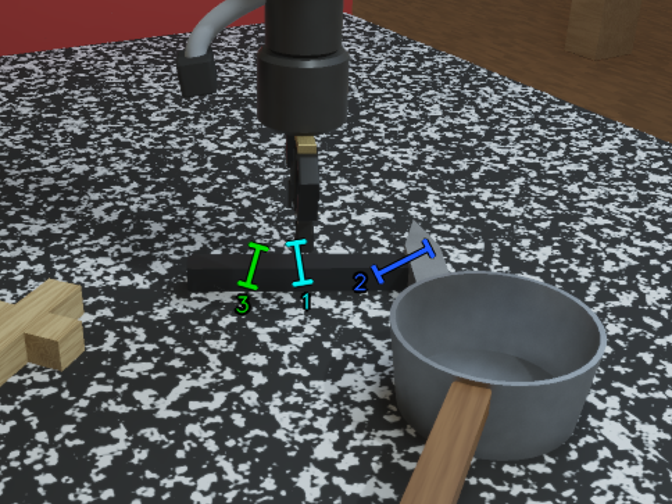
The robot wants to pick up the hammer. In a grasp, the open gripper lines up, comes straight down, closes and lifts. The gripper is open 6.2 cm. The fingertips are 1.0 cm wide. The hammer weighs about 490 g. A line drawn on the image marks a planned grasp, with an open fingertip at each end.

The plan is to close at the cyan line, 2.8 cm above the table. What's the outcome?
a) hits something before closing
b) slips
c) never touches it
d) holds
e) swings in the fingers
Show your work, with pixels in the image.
Open fingertips: (296, 242) and (302, 282)
Way in: clear.
Between the pads: nothing. They close 0.8 cm short of it.
Answer: c
